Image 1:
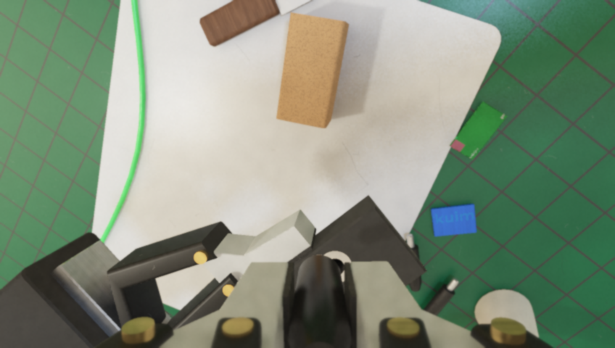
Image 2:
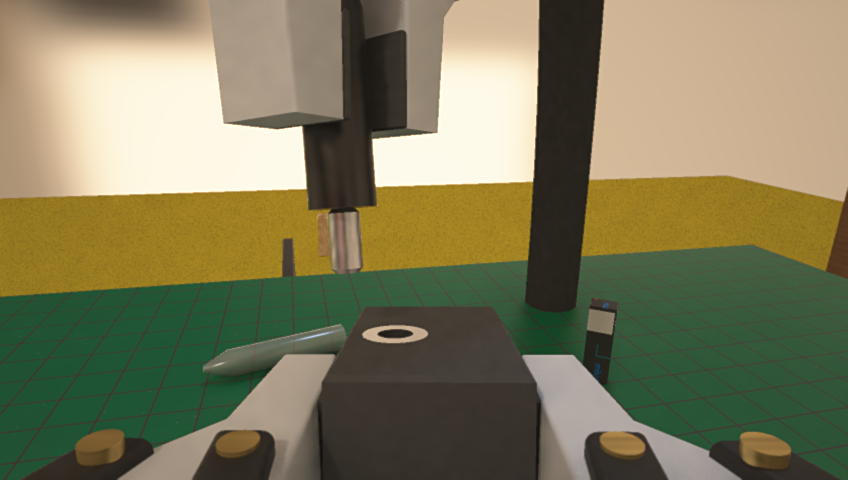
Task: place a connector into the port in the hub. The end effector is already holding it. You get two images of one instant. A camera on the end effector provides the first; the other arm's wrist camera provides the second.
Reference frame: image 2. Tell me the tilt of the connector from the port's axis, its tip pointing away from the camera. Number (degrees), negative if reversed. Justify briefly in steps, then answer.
If it were straight, the connector would be seen about 81° from end-on
It's seen about 85° from end-on
Its tail end leans 85 - 81 = 4° farther from the camera, so its tip points closer to the camera
=> -4

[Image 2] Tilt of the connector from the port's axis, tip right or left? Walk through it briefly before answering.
Tip at (347, 272)
20 mm back along its center line: (339, 155)
If it were straight, that would be at (345, 154)
The difference has a component of 6.9 px left
At about 6.0 px/mm, that's 6.9 / 6.0 = 1.2 mm
Its tail end leans asin(1.2 / 20) = 3° that way, so its tip points right
=> Right

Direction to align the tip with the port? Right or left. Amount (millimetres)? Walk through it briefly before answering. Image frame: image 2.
Tip at (347, 272), port at (395, 333)
Gap along the axis ≈ 10.7 mm
Pushed straight in, it lands at (348, 334)
Its miss has a component of 46.8 px left
Scale that way ≈ 5.82 px/mm
Offset = 46.8 / 5.82 = 8.0 mm
=> Right, 8.0 mm
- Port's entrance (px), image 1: (335, 267)
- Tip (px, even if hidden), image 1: (319, 262)
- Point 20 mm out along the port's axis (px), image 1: (338, 297)
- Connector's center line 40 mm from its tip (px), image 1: (319, 330)
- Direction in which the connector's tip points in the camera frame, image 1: [0.04, -0.09, 1.00]
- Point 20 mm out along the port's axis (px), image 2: (394, 218)
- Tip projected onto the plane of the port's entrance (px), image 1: (319, 249)
